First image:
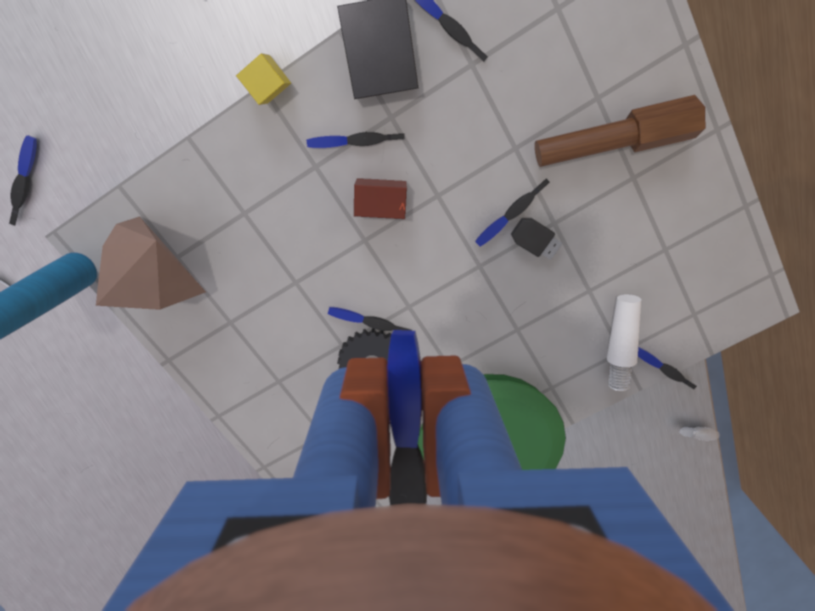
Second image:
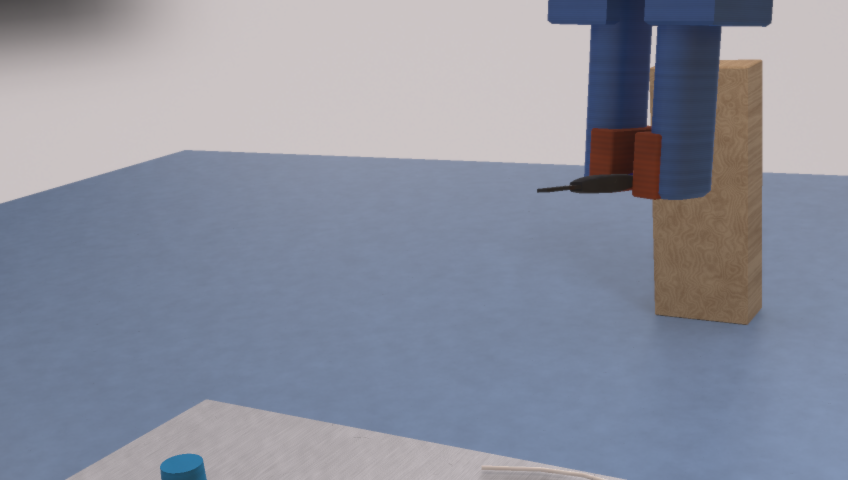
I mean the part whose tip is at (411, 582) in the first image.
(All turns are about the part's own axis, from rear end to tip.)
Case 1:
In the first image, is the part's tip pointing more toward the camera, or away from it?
Away
